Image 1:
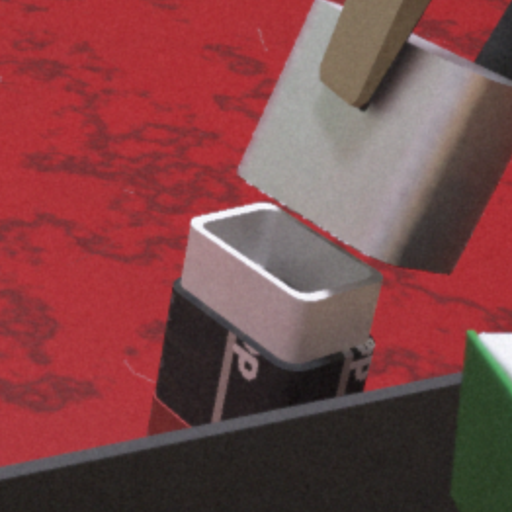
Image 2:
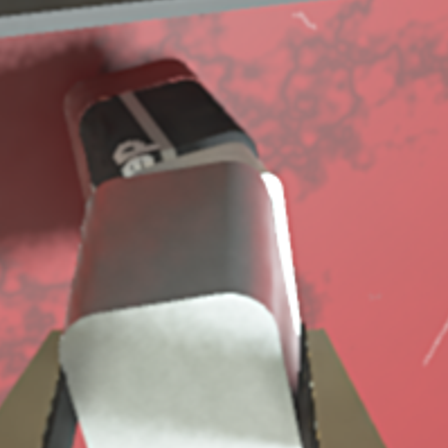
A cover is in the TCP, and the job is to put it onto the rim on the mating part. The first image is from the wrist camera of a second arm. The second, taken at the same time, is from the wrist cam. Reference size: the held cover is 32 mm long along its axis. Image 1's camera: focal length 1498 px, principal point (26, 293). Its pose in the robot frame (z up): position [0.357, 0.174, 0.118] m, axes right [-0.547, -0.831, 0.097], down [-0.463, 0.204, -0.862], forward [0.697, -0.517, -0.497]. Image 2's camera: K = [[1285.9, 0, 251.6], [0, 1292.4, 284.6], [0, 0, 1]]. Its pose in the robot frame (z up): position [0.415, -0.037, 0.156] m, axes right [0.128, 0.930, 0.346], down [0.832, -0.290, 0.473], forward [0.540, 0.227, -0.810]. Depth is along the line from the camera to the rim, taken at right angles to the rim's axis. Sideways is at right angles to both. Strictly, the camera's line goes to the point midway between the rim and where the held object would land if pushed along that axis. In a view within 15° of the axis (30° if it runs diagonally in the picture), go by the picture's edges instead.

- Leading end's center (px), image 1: (341, 222)
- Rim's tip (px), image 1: (285, 249)
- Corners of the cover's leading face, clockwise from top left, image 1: (223, 168), (309, 186), (463, 278), (379, 265)
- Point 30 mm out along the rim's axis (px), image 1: (319, 86)
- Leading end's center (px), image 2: (196, 283)
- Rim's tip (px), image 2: (228, 282)
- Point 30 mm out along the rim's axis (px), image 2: (305, 393)
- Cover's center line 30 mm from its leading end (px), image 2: (190, 419)
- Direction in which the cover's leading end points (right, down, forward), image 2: [-0.01, -0.54, 0.84]
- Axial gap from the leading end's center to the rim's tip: 6.6 mm
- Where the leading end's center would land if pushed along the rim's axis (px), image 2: (182, 261)
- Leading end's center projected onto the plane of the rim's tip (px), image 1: (334, 257)
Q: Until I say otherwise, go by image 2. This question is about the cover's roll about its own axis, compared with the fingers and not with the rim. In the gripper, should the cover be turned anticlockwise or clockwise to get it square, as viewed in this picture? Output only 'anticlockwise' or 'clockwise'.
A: clockwise
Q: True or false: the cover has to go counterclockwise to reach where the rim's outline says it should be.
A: False.
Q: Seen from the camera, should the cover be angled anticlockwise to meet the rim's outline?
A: No
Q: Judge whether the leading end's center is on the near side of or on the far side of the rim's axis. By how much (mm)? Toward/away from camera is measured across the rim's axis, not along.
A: Near side, 7.5 mm
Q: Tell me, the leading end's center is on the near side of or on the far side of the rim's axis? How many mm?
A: Near side, 7.5 mm
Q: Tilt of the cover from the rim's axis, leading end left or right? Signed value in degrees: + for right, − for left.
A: 18
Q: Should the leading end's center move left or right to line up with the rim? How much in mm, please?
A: Right, 3.8 mm
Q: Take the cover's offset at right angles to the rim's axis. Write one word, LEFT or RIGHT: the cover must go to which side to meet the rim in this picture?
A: RIGHT
